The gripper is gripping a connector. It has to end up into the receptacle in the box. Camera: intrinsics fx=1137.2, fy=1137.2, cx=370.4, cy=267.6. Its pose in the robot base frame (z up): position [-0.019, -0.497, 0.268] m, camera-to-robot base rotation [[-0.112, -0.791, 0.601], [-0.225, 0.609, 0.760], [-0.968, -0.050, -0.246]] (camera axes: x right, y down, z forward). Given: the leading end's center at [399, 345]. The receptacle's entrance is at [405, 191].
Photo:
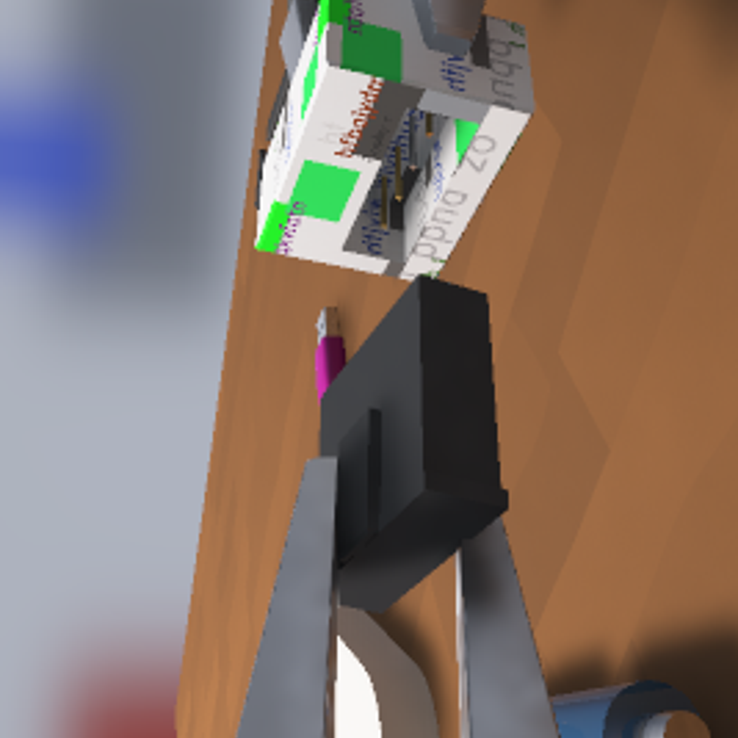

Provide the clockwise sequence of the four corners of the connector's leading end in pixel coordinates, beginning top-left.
[418, 271], [487, 292], [383, 409], [321, 393]
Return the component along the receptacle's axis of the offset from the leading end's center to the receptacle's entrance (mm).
21.2 mm
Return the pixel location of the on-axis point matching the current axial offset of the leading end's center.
[407, 327]
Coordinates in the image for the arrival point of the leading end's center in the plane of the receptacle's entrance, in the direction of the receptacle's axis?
[398, 210]
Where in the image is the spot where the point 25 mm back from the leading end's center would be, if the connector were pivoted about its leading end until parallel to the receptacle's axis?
[401, 544]
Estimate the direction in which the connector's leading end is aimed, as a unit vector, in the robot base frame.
[0.99, 0.00, -0.12]
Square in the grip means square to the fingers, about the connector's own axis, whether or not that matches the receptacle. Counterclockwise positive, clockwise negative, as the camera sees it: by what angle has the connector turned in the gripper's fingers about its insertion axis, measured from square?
-26°
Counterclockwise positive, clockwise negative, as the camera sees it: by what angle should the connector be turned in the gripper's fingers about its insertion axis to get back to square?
26°
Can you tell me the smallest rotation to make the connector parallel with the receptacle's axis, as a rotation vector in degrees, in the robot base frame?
[0, 0, 0]
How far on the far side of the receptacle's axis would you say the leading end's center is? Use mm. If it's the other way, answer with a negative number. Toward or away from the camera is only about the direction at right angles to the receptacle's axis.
+3.7
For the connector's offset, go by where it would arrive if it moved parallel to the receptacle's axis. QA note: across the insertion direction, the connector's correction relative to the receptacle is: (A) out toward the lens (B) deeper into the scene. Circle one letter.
A
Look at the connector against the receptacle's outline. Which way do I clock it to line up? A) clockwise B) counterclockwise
B
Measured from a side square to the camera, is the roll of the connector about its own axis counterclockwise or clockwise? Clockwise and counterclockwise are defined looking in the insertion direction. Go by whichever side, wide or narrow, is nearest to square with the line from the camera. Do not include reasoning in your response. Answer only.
clockwise
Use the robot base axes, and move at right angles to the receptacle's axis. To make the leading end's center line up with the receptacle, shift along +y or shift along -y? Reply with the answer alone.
-y
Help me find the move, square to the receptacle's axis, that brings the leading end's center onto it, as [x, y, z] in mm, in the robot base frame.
[0.0, -3.8, 0.0]
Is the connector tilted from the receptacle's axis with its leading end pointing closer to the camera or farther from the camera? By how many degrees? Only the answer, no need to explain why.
0°
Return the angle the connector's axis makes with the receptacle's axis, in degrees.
0°
